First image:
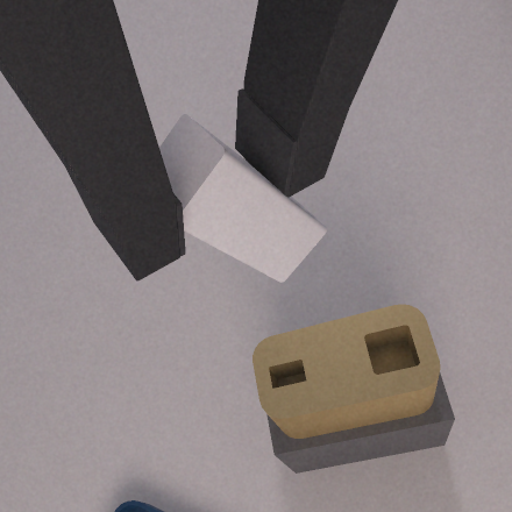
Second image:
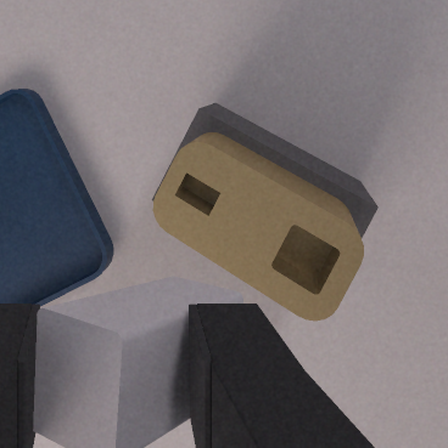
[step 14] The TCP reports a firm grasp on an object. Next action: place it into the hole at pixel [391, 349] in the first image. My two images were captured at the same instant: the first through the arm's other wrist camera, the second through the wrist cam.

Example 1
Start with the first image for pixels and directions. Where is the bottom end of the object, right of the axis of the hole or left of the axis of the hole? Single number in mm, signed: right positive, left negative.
-23.5
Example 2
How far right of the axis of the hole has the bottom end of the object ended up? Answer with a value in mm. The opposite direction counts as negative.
-23.5
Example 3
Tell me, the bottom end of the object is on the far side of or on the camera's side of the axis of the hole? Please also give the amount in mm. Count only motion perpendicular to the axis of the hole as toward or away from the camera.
0.6 mm to the camera's side
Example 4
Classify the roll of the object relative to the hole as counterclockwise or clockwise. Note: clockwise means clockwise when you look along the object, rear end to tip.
counterclockwise
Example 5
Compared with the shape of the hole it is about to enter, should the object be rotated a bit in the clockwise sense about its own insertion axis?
Yes
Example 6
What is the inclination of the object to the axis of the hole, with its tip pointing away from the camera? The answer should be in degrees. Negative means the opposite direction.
4
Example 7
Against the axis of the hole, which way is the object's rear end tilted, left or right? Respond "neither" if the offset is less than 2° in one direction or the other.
left
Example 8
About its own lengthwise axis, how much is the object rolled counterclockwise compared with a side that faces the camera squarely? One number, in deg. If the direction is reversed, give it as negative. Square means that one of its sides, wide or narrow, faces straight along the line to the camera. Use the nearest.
-8
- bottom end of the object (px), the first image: (285, 238)
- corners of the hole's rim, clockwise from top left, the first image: (363, 335), (408, 324), (420, 365), (374, 375)
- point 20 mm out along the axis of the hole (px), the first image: (390, 329)
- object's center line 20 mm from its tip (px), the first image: (234, 205)
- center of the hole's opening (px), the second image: (305, 259)
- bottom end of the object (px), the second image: (202, 329)
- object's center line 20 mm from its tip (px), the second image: (143, 353)
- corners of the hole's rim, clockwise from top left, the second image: (293, 222), (341, 251), (317, 296), (270, 266)
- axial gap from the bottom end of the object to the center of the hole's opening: 90.8 mm
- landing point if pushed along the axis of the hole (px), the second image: (241, 217)
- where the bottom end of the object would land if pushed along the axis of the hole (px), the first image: (328, 362)
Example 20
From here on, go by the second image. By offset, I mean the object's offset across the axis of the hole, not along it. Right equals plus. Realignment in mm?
20.3 mm
